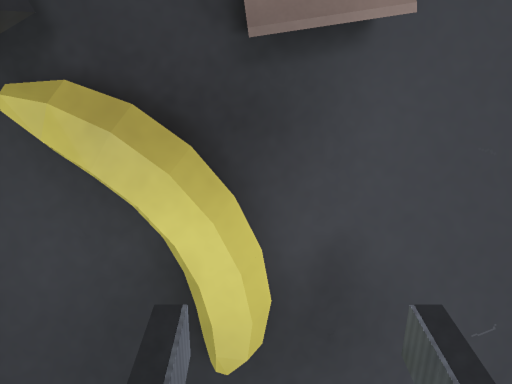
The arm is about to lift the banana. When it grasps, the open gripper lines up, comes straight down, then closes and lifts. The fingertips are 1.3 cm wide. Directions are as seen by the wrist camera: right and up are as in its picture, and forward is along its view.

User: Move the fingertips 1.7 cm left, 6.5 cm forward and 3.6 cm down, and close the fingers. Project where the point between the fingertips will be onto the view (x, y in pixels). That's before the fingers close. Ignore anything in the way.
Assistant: [232, 371]

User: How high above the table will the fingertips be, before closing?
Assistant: 1.0 cm

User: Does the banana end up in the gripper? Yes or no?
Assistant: No
